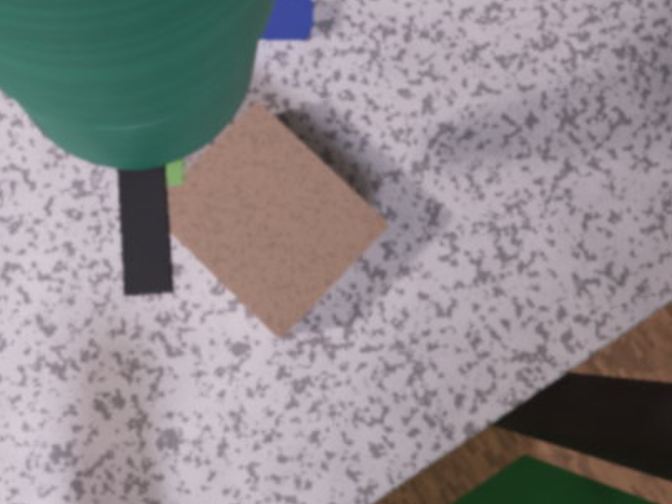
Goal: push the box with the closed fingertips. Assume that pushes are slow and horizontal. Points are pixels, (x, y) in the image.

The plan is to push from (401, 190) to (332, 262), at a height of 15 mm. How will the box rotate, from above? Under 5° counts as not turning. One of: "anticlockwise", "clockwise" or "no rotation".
clockwise
